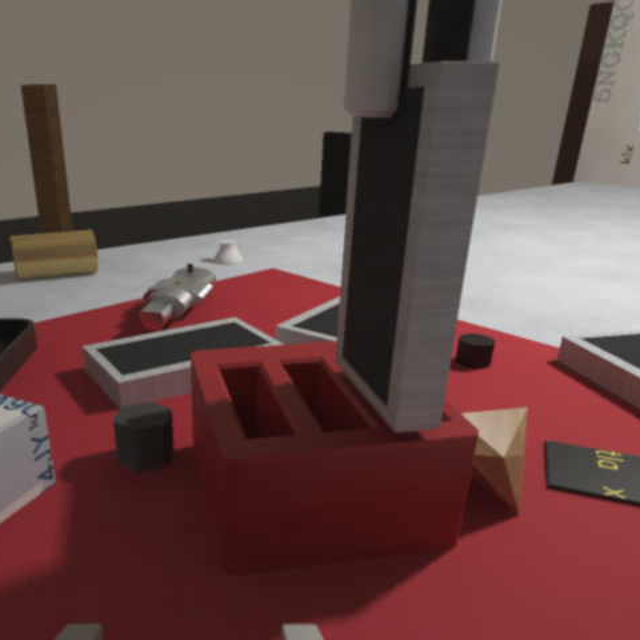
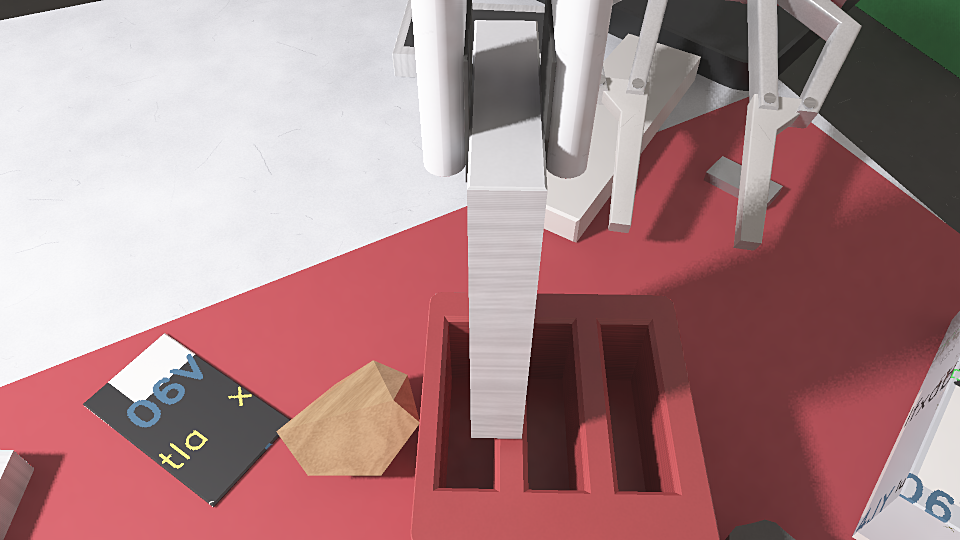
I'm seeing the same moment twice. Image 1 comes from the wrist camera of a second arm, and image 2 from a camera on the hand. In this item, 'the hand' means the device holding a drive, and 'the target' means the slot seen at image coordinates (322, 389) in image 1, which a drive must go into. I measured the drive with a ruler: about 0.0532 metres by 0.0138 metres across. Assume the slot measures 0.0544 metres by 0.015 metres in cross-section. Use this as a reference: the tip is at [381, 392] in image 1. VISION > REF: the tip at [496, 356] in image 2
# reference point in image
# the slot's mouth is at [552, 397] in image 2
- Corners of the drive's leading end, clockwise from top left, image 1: [336, 362], [370, 360], [437, 428], [395, 432]
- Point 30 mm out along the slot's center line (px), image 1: [328, 305]
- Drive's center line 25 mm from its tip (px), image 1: [389, 319]
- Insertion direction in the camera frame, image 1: [0.01, 0.90, 0.44]
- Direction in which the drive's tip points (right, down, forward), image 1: [0.01, 0.90, 0.44]
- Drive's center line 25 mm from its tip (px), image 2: [498, 306]
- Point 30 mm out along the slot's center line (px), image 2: [561, 339]
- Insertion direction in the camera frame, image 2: [0.00, 0.64, 0.77]
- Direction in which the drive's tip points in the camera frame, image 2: [0.00, 0.64, 0.77]
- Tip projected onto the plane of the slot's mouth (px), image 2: [496, 362]
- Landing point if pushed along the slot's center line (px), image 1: [380, 400]
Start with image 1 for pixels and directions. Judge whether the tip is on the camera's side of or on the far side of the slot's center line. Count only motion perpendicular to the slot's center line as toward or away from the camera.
Camera's side
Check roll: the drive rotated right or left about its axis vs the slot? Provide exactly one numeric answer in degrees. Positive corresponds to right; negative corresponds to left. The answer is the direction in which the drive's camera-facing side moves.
0
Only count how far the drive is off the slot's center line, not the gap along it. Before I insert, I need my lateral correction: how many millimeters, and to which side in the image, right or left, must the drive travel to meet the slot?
19.4 mm, left
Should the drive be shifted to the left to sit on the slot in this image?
Yes
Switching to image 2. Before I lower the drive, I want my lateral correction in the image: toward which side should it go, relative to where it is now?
The right.
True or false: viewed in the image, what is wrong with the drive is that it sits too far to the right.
False
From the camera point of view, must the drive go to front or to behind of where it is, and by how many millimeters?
To front, 10.0 mm
